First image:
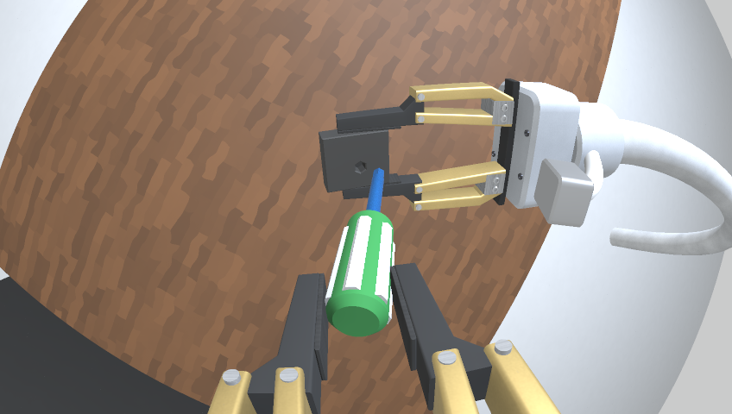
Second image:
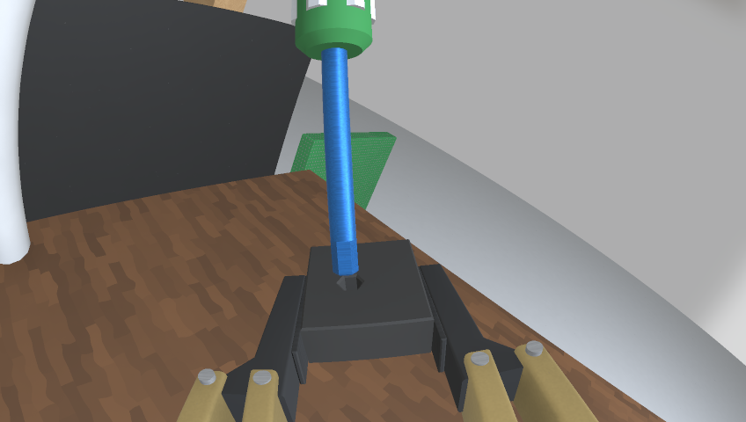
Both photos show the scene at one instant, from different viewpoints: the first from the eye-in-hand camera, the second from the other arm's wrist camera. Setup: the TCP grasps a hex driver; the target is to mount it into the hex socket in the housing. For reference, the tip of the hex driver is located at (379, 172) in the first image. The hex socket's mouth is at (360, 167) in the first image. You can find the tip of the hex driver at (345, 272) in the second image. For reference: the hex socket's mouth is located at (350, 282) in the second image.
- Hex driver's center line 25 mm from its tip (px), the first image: (376, 190)
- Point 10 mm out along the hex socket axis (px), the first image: (364, 173)
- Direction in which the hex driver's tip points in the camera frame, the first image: [0.08, -0.48, 0.87]
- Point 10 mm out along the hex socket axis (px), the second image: (347, 257)
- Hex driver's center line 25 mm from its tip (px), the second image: (340, 186)
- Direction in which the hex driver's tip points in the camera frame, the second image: [0.05, 0.99, 0.10]
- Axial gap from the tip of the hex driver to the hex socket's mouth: 11.2 mm
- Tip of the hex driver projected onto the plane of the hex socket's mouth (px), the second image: (349, 301)
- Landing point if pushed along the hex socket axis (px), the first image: (374, 166)
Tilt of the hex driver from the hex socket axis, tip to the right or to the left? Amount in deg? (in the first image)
21 degrees right
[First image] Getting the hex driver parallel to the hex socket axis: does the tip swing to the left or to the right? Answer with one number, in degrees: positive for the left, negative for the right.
+21
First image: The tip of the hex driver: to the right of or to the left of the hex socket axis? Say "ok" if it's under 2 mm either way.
Right
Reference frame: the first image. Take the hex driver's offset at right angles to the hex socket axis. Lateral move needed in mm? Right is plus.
-9.4 mm
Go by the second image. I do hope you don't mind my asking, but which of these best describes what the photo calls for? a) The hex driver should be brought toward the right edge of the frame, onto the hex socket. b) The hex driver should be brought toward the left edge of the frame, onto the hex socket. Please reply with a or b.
a
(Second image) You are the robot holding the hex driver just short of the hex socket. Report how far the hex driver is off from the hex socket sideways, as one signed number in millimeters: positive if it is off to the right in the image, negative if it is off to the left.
-1.1 mm
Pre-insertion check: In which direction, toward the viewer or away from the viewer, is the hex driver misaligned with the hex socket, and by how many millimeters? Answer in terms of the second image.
Toward the viewer, 9.3 mm
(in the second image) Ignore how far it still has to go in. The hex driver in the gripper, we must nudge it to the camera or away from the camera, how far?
Away from the camera, 9.3 mm.
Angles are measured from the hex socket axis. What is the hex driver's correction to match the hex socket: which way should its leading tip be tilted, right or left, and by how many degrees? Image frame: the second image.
Right, 2 degrees
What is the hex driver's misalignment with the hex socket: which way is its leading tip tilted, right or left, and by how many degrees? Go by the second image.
Left, 2 degrees
